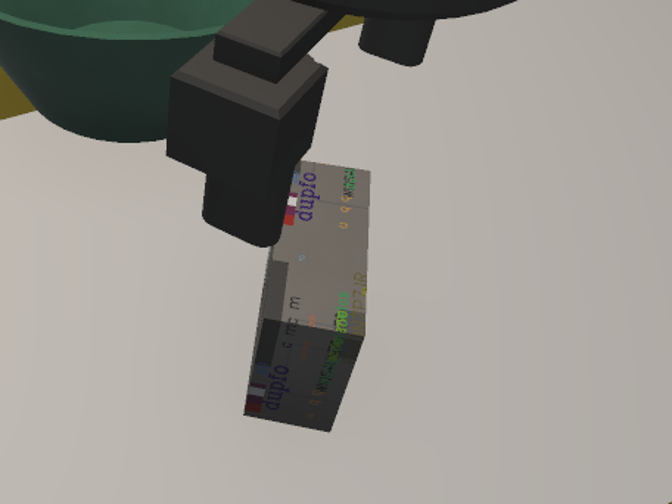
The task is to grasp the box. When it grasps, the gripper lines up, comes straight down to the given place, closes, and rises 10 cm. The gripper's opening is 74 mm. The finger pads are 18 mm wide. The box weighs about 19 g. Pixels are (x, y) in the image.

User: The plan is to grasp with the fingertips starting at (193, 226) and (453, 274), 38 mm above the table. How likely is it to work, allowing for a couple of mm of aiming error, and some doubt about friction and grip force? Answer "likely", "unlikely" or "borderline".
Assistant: likely
